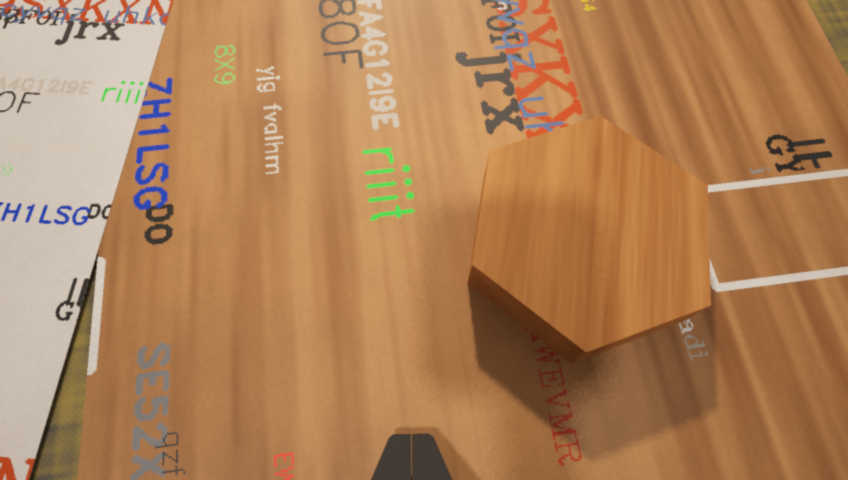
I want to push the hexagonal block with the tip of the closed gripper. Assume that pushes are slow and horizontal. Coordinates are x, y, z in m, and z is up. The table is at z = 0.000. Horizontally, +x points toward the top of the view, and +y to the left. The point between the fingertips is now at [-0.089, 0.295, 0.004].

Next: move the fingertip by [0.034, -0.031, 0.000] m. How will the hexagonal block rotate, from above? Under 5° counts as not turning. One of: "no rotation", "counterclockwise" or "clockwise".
no rotation

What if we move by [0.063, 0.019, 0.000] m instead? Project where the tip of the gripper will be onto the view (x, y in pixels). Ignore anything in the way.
[336, 172]

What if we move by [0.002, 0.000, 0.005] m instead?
[413, 427]

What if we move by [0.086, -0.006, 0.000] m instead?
[437, 97]
